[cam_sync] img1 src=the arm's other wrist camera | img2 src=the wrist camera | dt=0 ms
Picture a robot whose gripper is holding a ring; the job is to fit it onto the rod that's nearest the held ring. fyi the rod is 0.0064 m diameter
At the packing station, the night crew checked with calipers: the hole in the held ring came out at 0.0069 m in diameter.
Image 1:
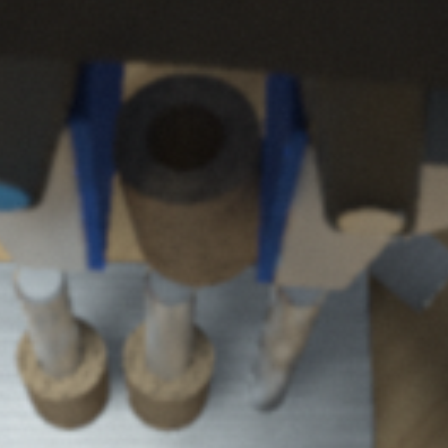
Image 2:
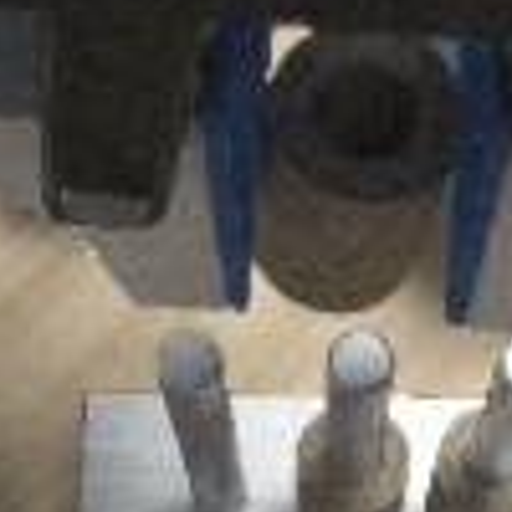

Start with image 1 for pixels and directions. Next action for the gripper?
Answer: Tilt the ring's top 6° to the right, pivoting on its lower end. Move the ring 3 mm to the left and 2 mm further from the camera. Then push it straight on.
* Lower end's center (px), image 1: (200, 228)
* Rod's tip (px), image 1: (171, 279)
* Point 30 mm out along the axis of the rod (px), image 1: (174, 168)
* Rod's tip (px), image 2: (361, 360)
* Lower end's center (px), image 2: (333, 236)
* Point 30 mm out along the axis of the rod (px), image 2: (373, 217)
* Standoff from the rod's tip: 21 mm
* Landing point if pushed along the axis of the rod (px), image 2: (331, 334)
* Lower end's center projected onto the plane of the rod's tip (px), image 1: (194, 299)
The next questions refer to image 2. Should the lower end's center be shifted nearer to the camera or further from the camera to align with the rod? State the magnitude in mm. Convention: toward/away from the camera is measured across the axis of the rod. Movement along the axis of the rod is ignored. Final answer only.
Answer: 2 mm nearer
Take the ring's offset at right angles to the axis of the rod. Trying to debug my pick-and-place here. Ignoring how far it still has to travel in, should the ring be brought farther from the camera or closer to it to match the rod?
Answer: Closer
